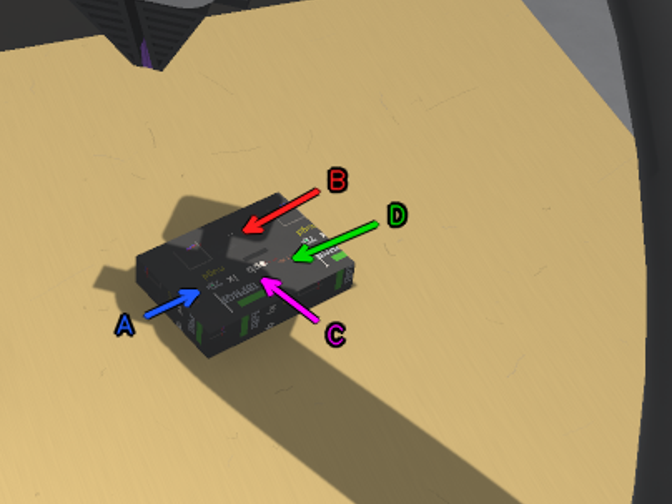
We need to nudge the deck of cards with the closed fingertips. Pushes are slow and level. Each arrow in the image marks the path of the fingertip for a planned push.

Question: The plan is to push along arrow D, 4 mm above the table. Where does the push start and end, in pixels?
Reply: From [375, 224] to [295, 258]

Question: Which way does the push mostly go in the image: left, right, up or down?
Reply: left

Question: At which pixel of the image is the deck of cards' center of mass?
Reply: [244, 272]

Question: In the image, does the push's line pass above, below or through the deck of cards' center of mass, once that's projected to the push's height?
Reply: Through it

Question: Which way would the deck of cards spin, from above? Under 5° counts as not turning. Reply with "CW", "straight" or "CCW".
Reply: straight
